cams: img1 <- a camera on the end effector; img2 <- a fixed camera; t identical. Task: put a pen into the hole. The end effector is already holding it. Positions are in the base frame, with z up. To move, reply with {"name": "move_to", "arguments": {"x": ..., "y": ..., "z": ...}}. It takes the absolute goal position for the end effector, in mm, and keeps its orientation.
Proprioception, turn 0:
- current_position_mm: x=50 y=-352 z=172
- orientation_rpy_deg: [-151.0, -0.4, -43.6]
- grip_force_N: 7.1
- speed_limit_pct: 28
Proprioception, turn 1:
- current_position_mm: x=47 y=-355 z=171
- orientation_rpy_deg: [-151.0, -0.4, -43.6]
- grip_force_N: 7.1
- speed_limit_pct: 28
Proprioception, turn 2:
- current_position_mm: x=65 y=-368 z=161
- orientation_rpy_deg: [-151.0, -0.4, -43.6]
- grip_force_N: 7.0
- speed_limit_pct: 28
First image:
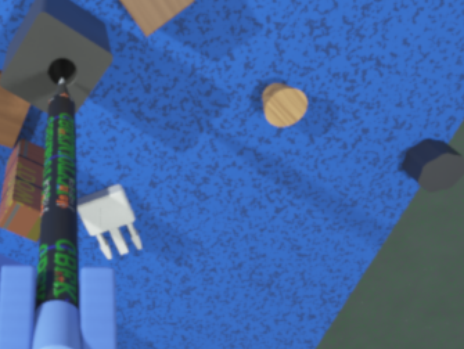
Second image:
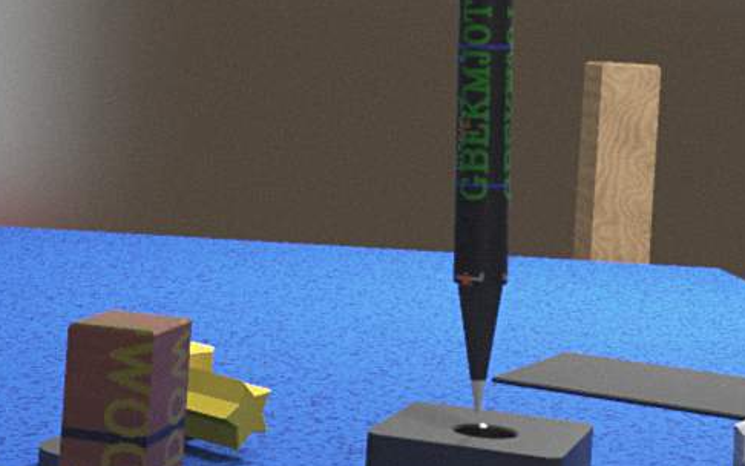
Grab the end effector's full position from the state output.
x=65 y=-368 z=161
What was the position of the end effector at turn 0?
x=50 y=-352 z=172
